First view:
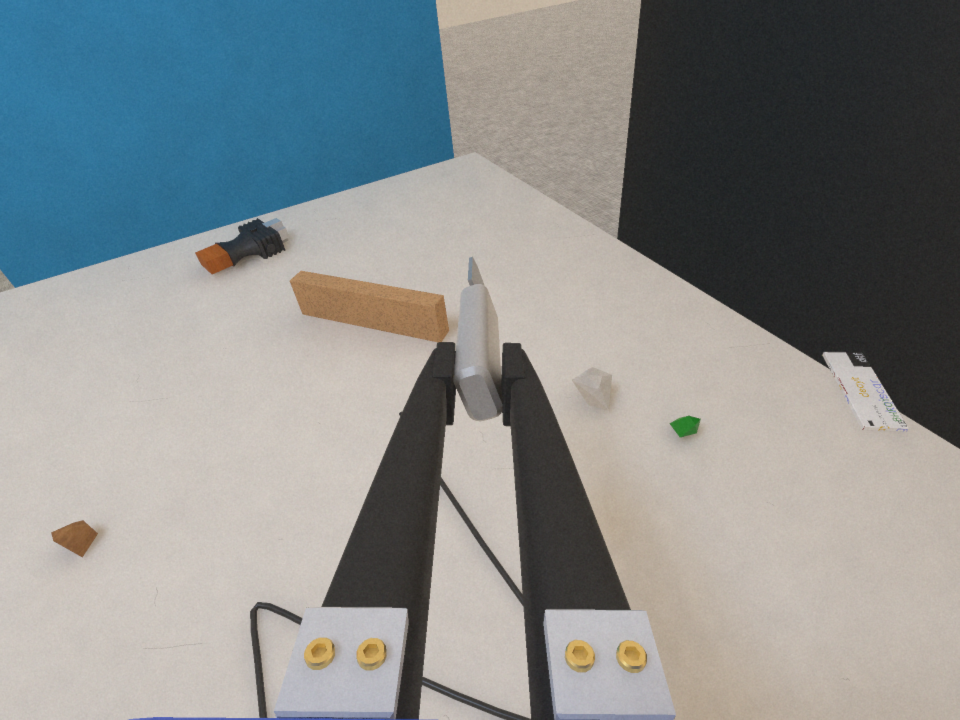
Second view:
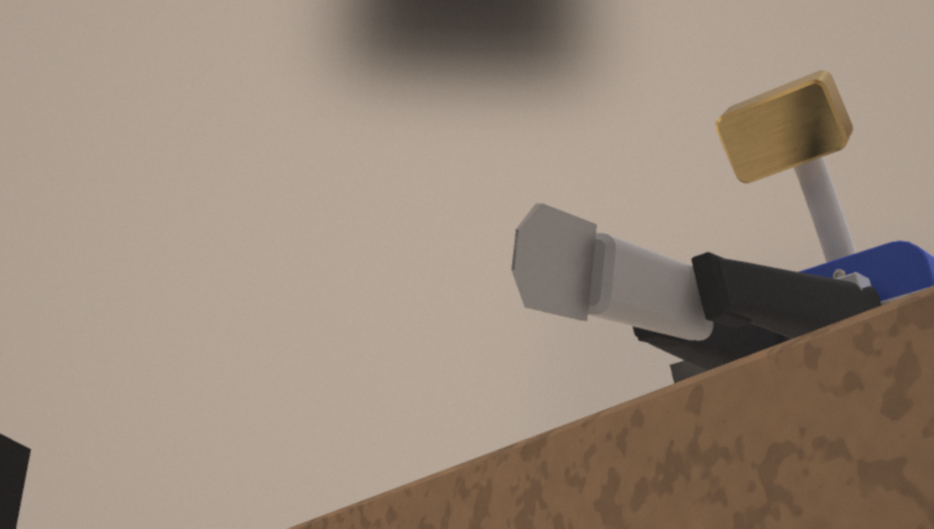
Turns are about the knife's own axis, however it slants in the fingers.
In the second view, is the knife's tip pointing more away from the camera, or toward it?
toward

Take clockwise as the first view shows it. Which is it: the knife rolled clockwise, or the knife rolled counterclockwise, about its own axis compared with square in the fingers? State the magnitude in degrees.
counterclockwise, 20°

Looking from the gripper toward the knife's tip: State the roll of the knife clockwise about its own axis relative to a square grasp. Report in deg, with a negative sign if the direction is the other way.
-20

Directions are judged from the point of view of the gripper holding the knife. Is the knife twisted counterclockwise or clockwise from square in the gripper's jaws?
counterclockwise
